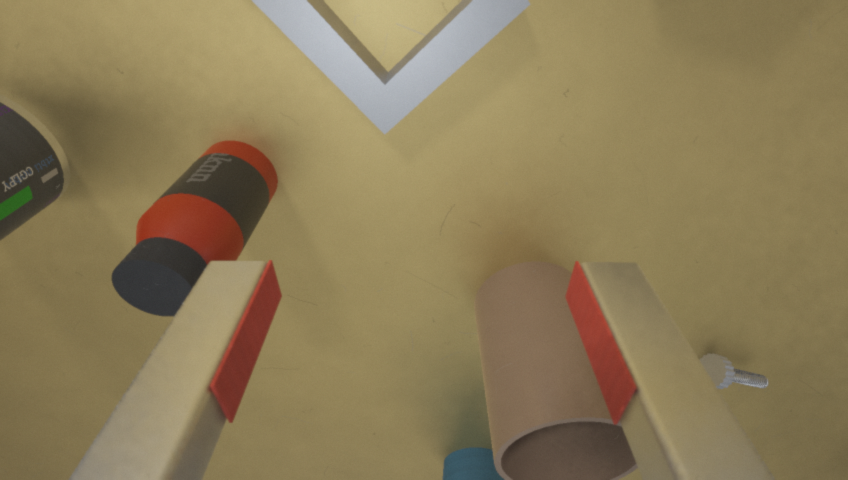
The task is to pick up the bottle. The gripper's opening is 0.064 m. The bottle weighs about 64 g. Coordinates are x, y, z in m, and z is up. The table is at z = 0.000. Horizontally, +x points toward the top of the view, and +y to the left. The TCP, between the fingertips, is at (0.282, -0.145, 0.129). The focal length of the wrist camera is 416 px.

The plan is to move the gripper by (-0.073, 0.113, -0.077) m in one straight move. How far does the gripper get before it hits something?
About 0.083 m

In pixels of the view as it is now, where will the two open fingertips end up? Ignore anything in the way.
(115, 283) and (251, 283)

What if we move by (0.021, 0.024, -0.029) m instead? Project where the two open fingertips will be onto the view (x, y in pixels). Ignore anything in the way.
(194, 133) and (456, 134)

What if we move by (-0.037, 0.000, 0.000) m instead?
(305, 378) and (541, 379)

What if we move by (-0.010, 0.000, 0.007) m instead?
(278, 333) and (568, 335)

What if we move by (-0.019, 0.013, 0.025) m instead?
(197, 436) and (521, 437)

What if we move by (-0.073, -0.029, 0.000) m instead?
(413, 446) and (610, 447)

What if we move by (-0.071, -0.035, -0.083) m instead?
(430, 272) and (562, 272)

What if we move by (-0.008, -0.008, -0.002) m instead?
(323, 296) and (596, 297)

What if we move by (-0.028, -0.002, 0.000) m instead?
(307, 358) and (554, 359)
